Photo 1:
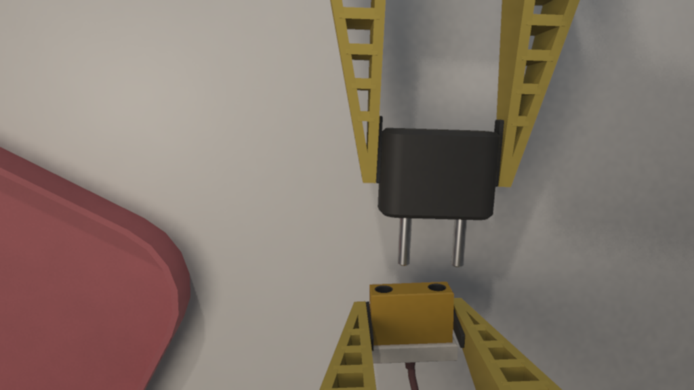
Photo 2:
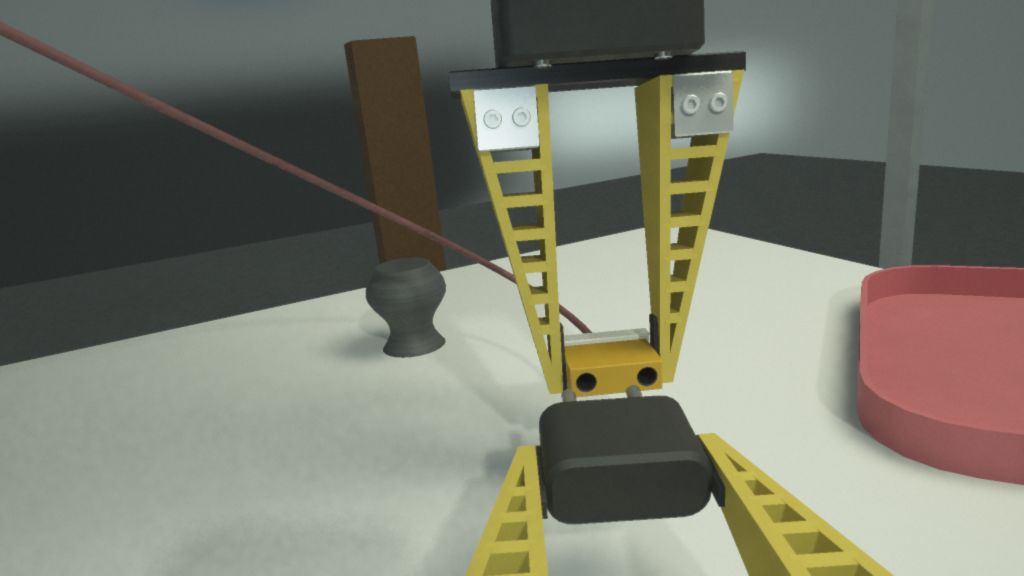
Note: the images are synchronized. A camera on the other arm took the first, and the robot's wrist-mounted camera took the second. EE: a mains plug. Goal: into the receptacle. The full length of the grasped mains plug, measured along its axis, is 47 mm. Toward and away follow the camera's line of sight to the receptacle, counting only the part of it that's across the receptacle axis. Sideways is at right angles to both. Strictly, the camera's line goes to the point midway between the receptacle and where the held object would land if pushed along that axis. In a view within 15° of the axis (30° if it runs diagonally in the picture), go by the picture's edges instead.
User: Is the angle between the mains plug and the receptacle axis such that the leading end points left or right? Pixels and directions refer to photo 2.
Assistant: right

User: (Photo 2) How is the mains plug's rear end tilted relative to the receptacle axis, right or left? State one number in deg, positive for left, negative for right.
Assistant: 5

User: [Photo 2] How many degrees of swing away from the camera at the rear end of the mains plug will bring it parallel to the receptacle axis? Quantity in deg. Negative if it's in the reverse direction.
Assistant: -2

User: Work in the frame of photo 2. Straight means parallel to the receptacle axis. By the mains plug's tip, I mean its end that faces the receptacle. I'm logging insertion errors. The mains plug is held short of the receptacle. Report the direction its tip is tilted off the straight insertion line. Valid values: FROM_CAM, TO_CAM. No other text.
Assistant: TO_CAM

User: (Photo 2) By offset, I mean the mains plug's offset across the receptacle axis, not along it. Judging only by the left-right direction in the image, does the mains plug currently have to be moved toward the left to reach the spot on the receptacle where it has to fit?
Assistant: No

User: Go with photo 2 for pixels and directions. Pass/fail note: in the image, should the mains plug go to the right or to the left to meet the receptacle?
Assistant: To the right

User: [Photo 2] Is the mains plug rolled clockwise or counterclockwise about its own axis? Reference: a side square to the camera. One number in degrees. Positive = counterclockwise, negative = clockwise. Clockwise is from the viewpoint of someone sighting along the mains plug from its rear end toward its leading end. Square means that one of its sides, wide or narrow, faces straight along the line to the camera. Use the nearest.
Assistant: -13
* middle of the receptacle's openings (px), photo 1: (410, 288)
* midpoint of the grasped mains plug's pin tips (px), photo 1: (430, 265)
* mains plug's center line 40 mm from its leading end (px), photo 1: (438, 151)
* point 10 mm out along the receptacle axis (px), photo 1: (410, 261)
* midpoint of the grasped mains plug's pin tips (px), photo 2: (600, 392)
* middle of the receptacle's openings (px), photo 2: (616, 379)
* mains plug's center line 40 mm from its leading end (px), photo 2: (624, 474)
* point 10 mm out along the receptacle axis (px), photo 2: (624, 393)
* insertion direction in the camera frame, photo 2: [-0.08, -0.28, 0.96]
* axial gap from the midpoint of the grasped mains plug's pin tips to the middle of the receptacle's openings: 8.7 mm
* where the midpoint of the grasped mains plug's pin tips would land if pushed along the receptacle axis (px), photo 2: (594, 380)
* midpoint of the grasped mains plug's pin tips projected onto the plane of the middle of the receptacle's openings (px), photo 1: (429, 287)
